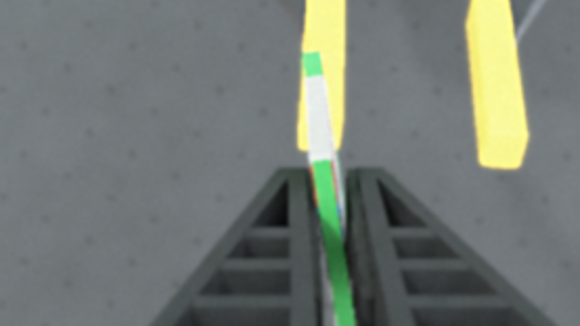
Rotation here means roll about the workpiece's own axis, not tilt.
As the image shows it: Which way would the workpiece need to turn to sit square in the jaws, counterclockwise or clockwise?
Clockwise
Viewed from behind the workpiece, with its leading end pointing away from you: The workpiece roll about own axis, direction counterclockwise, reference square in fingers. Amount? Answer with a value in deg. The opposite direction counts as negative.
9
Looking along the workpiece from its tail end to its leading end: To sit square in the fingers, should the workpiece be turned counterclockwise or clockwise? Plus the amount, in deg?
9° clockwise
